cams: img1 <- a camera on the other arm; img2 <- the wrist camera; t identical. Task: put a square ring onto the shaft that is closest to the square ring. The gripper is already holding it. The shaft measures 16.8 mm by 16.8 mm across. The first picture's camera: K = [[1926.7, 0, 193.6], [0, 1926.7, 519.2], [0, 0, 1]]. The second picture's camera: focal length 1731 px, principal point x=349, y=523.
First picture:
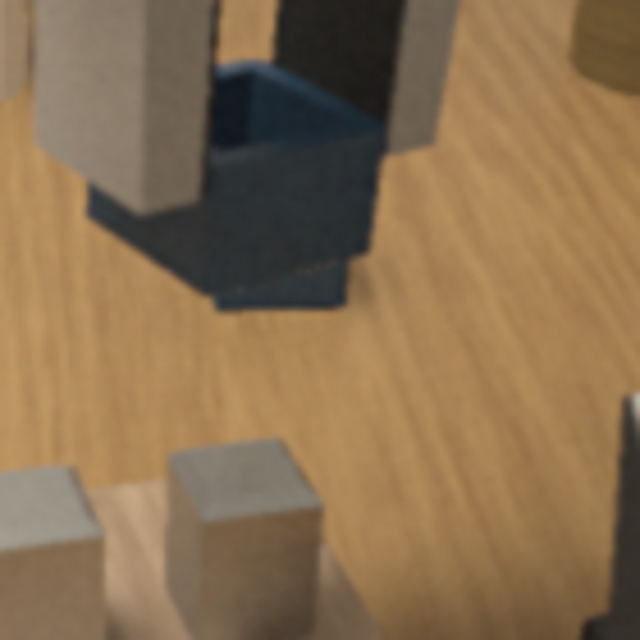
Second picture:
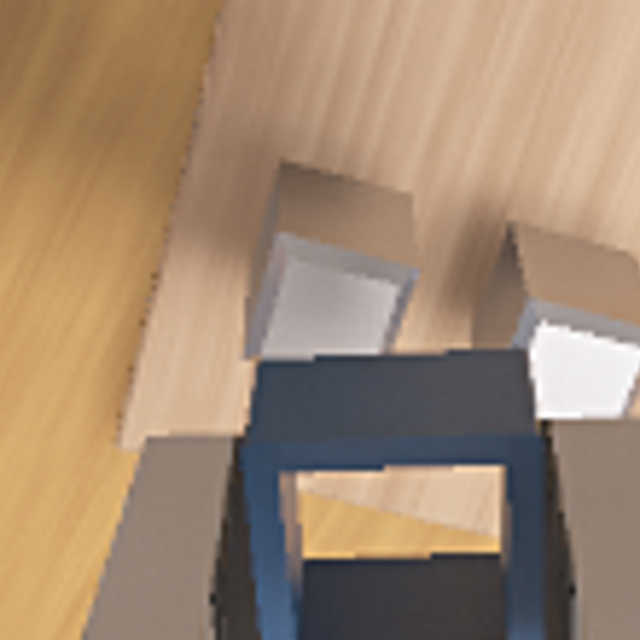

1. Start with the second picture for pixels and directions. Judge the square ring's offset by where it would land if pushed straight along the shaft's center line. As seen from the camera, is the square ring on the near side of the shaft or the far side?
near
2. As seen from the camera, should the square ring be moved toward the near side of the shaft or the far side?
far
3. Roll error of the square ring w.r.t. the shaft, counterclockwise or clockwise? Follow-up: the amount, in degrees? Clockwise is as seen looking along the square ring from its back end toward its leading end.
20° counterclockwise
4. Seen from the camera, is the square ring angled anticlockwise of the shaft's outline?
Yes
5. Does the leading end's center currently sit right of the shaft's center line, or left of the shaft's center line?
Right
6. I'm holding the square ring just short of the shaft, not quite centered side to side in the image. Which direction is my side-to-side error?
Rightward.
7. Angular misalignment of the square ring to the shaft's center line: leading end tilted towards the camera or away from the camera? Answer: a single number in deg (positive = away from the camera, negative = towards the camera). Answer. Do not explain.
+1
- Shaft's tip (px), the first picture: x=245, y=467
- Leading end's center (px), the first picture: x=227, y=235
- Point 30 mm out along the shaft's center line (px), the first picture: x=256, y=265
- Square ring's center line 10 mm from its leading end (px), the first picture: x=233, y=157
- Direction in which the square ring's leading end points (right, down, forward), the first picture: [-0.07, 0.83, 0.55]
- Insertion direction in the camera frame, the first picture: [-0.03, 0.83, 0.56]
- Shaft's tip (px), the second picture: x=329, y=322
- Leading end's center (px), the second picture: x=397, y=470
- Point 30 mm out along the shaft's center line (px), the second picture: x=331, y=457
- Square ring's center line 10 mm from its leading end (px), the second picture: x=397, y=526
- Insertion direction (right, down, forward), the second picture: [-0.02, -0.55, 0.84]
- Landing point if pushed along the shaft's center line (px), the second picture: x=384, y=303
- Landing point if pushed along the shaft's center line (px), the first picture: x=215, y=488
